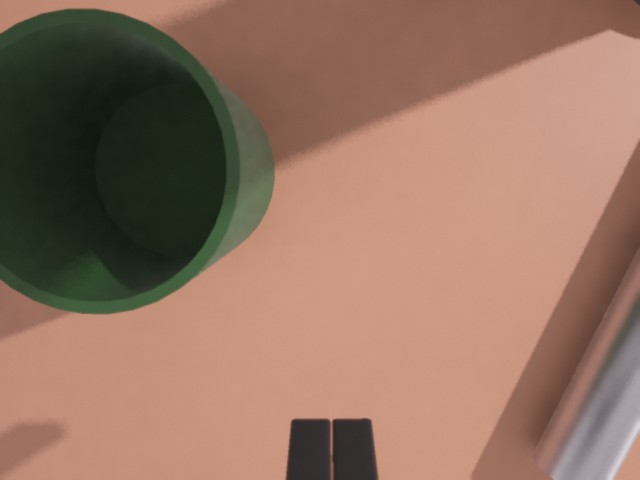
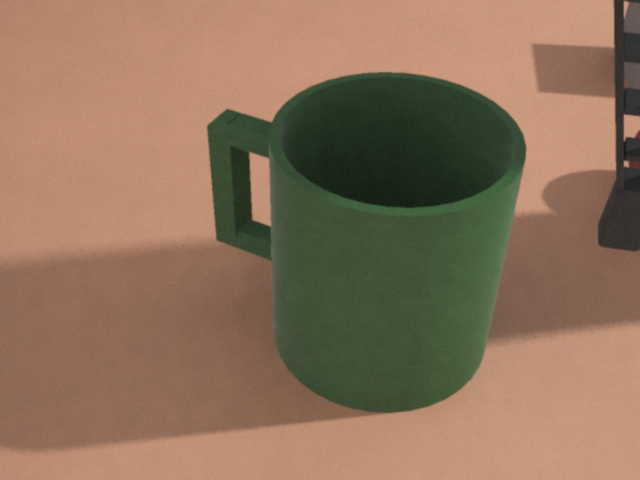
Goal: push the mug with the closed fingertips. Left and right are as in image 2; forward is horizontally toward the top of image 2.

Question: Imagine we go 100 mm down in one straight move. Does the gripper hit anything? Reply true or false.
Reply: false
